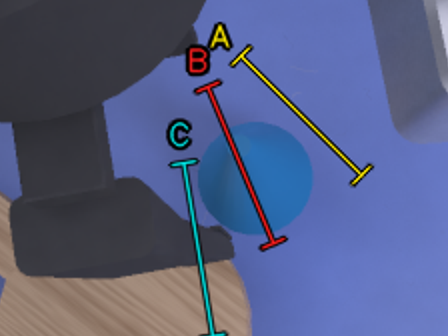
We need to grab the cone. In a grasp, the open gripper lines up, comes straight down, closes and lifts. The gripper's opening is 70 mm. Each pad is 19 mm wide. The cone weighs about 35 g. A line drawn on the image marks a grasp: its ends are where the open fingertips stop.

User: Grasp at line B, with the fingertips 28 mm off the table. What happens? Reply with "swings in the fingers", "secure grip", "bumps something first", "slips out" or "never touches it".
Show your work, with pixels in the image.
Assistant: Open fingertips: (207, 86) and (273, 243)
Way in: clear.
The fingers overlap it by 20 mm from their tips.
Width at the pads: 25 mm
Once gripped, the pads press on it about 25° from head-on.
Weight: about 35 g
Center of mass: (251, 169), 2 mm horizontally from the middle of where it's gripped
The pads can hold that.
Answer: secure grip
